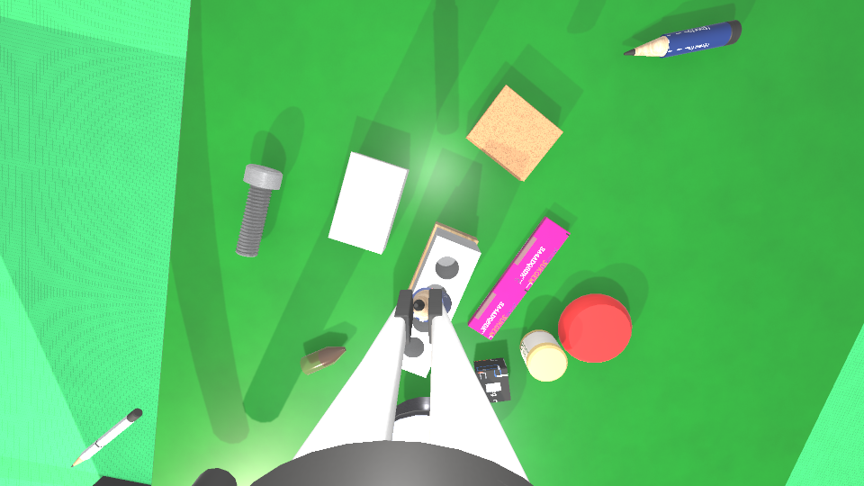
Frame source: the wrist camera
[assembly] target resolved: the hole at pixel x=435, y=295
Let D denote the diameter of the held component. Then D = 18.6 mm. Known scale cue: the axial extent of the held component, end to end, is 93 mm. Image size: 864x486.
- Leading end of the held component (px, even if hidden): x=438, y=303
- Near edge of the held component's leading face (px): x=439, y=291
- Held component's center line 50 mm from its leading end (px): x=428, y=304
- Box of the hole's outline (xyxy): [423, 284, 447, 306]
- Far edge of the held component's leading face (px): x=438, y=315
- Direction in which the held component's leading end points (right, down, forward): [0.13, 0.15, 0.98]
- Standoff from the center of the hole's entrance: 48.0 mm
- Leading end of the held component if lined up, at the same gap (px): x=435, y=318
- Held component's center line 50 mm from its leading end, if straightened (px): x=439, y=335
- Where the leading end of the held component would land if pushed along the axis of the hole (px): x=438, y=282
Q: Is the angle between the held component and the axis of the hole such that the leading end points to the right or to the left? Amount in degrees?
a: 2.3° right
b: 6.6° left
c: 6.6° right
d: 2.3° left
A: c
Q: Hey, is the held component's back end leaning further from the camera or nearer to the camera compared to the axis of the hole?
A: Nearer
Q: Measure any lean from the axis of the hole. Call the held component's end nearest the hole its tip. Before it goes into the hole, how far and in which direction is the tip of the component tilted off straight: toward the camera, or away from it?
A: 20.1° away from the camera
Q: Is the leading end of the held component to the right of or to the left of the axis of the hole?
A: Right
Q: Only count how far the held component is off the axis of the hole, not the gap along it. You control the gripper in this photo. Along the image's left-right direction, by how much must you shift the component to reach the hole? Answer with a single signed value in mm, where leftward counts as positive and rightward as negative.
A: +2.4 mm
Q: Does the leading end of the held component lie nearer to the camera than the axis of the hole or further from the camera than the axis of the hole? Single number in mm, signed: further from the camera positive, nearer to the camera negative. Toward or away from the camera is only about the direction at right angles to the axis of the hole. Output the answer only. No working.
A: -10.9
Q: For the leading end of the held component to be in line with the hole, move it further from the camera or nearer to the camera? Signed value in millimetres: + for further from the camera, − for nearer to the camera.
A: 10.9
